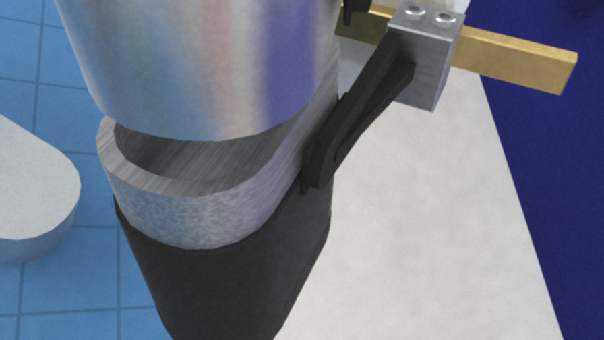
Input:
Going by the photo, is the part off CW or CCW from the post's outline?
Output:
It's off 14° CCW.
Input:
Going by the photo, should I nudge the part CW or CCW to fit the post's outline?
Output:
Nudge it 14° CW.
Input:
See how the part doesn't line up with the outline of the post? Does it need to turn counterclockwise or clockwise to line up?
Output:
clockwise
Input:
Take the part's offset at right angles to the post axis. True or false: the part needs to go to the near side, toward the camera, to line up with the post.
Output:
True
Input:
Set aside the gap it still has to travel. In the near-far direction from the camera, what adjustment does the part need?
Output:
Move it nearer the camera.
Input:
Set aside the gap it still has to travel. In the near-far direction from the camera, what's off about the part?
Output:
It's too far from the camera.
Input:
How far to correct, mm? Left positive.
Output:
1.7 mm
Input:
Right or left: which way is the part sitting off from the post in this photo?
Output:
right
